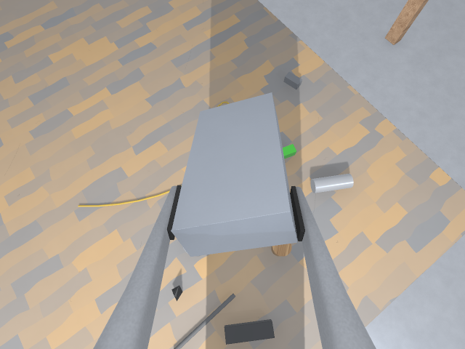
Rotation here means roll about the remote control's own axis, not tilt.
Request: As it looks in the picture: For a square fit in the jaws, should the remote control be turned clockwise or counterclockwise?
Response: Clockwise

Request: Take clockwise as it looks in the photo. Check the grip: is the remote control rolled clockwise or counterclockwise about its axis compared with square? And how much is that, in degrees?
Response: Counterclockwise, 16.8 degrees

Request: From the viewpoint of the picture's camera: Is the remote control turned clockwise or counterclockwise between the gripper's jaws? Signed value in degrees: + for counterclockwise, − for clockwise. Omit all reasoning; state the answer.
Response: 16.8
